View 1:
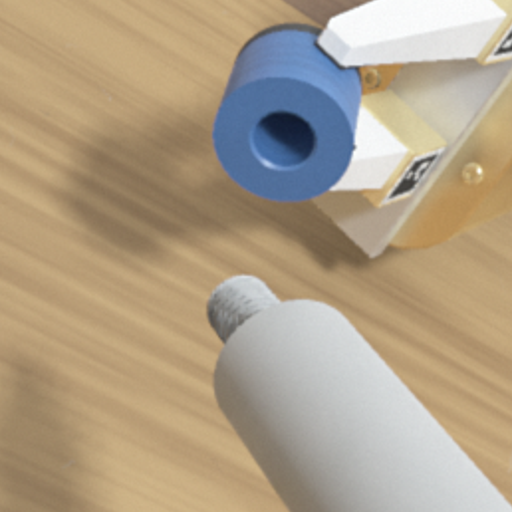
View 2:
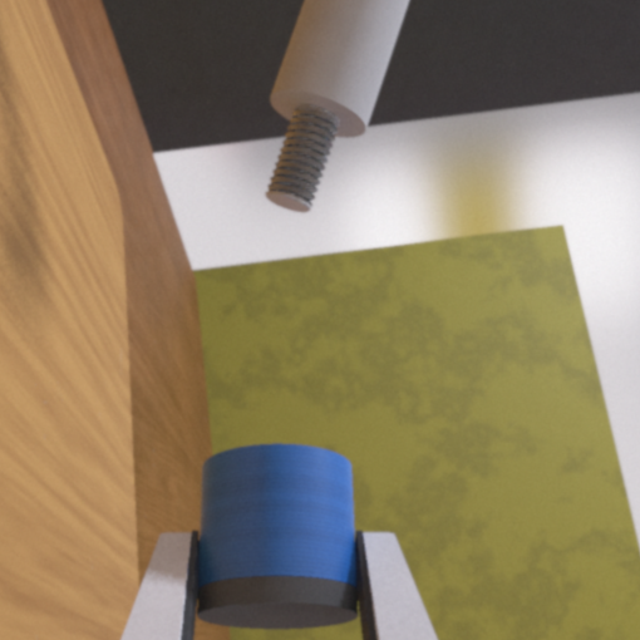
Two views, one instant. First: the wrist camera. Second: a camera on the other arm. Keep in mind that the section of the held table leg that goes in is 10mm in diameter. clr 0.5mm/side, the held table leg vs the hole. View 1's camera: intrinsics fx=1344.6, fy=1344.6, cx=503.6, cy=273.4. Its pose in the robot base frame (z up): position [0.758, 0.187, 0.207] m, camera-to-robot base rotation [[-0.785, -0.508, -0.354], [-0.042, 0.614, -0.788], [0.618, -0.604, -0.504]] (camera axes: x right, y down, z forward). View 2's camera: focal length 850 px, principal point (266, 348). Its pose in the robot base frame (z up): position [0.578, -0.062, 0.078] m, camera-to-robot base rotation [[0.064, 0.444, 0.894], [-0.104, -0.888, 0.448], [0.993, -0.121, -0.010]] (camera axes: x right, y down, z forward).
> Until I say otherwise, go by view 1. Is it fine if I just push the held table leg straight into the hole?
Not yet. Tilt the held table leg's rear end 25.5° left and 13.0° to the far side, pivoting on its tip. Move the held table leg 0.7 mm right and 2.8 mm to the far side. Then push it straight in.
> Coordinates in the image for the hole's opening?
(283, 141)
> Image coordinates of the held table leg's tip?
(238, 304)
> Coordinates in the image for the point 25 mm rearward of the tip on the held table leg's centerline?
(303, 389)
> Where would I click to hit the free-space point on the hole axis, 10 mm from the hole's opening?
(276, 168)
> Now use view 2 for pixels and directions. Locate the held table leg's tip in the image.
(287, 203)
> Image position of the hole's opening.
(276, 469)
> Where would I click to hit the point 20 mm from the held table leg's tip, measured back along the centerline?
(319, 111)
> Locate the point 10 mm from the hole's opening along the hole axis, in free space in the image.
(276, 414)
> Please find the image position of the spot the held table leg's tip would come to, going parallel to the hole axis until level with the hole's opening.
(291, 472)
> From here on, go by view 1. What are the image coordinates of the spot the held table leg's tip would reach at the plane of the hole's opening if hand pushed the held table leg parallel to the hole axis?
(282, 126)
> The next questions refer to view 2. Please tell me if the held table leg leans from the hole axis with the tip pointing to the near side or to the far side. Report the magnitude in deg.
21.3° to the far side
